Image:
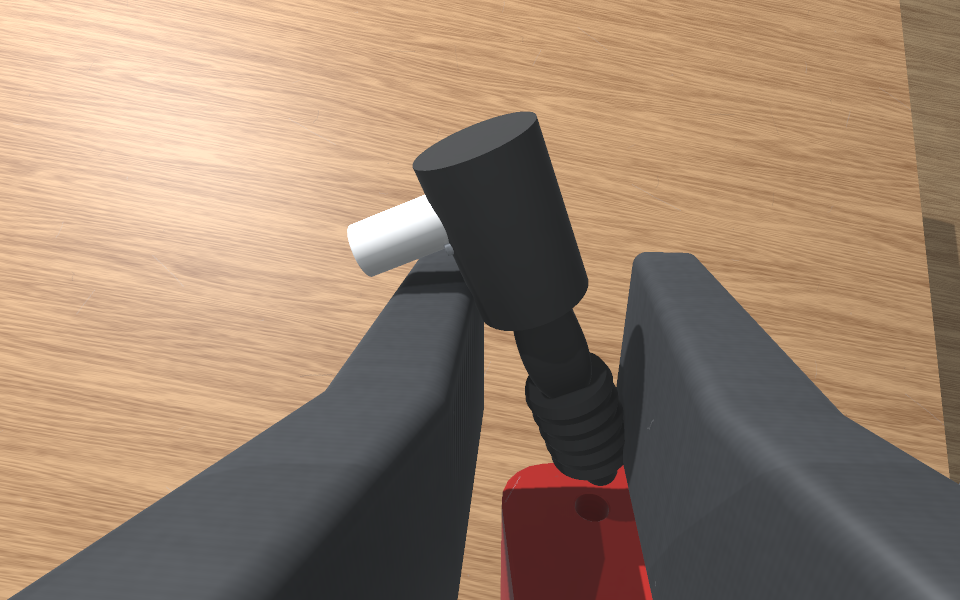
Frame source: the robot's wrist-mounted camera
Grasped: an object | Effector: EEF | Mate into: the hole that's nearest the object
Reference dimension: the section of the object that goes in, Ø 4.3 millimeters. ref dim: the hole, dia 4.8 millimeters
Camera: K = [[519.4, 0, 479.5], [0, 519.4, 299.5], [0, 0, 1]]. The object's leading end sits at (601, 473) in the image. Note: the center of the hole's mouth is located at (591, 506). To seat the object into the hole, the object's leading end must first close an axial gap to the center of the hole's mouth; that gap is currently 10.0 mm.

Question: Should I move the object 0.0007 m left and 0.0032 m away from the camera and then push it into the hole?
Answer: Not yet. Swing the object's back end 19° right and 9° away from the camera, pivoting on its tip. Then make that move, and slide it straight in.
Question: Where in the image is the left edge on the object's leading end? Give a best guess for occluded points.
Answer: (587, 473)
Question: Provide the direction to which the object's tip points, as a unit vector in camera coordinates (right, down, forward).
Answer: [0.36, 0.80, 0.48]
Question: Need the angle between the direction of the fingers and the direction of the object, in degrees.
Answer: 84°
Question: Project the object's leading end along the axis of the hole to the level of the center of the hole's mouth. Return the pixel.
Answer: (594, 525)
